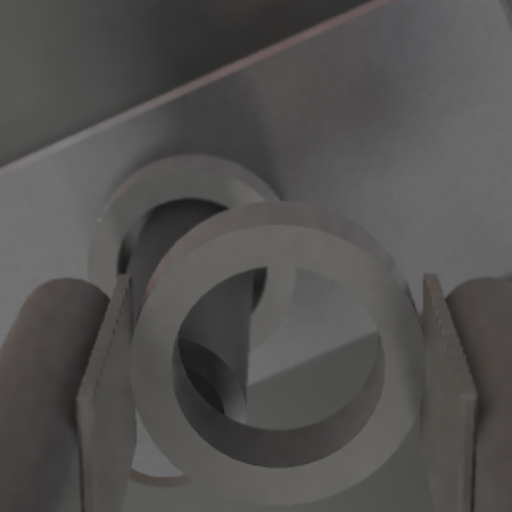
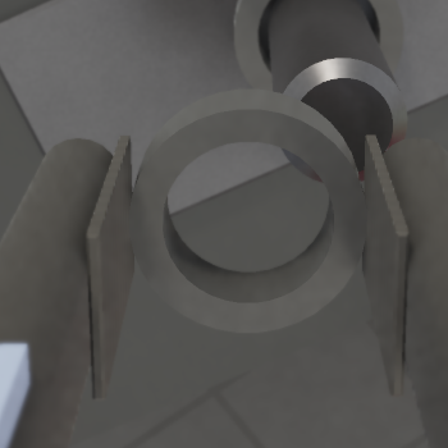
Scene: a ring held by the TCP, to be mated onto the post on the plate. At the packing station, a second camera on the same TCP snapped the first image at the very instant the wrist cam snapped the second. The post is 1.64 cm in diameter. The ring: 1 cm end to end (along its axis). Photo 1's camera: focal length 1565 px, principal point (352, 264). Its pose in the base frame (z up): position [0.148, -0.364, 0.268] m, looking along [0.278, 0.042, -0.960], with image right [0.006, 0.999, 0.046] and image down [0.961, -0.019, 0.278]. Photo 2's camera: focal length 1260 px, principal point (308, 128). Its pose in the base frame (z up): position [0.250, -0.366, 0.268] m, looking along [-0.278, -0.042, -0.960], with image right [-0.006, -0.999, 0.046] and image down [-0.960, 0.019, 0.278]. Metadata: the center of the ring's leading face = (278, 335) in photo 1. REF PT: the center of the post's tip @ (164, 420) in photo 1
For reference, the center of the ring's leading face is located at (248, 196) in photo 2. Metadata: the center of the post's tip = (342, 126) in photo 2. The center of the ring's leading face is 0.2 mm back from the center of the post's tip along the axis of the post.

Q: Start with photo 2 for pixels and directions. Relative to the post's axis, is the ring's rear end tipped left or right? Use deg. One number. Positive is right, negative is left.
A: 0.0
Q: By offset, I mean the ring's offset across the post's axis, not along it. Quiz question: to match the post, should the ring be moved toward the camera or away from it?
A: Toward it
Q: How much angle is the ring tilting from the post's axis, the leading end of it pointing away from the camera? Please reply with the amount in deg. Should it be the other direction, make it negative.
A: 0.0
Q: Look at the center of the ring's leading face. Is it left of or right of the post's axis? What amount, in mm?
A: Left, 12.5 mm
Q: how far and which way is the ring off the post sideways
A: 12.5 mm left
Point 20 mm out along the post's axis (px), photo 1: (148, 505)
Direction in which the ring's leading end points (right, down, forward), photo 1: [-0.05, -0.28, 0.96]
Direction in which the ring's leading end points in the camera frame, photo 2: [-0.05, -0.28, 0.96]
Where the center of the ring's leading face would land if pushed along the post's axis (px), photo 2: (248, 196)
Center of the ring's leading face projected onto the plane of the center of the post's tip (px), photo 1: (278, 335)
